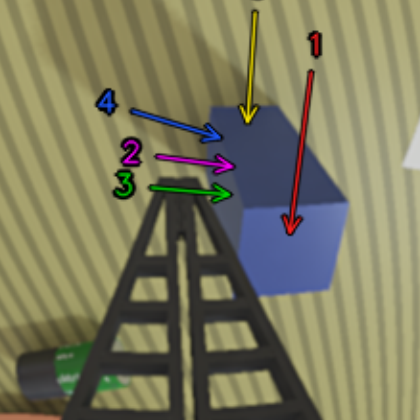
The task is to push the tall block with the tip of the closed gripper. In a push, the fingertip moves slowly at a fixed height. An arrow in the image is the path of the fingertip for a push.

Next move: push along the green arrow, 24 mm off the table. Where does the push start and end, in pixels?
From [150, 187] to [229, 194]

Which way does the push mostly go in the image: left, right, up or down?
right

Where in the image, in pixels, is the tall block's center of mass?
[261, 186]

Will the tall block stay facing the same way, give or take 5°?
No
